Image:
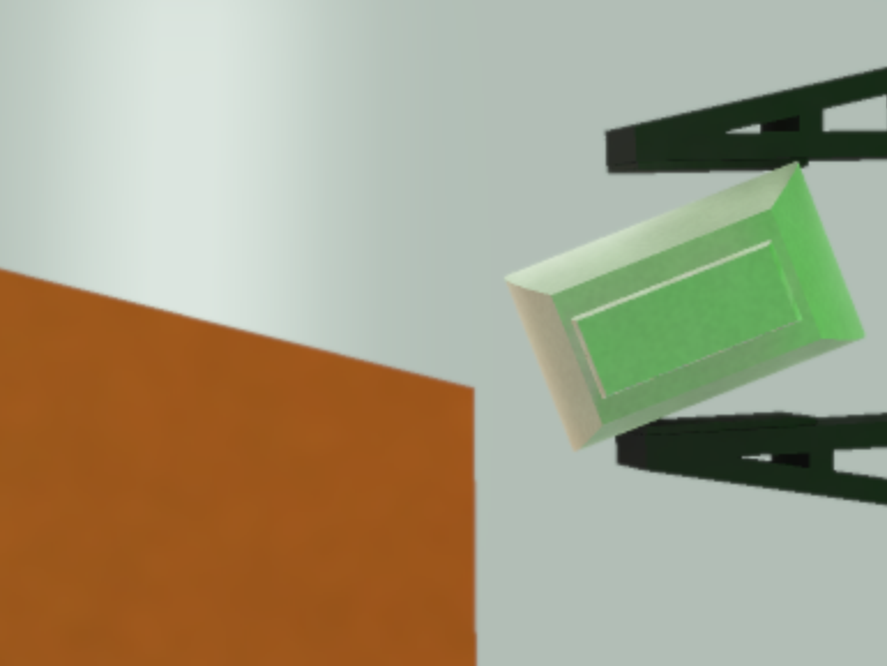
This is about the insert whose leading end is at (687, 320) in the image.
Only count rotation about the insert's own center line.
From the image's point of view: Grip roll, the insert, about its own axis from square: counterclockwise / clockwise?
Counterclockwise
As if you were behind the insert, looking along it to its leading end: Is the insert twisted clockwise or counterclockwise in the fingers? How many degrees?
Clockwise, 19.6°
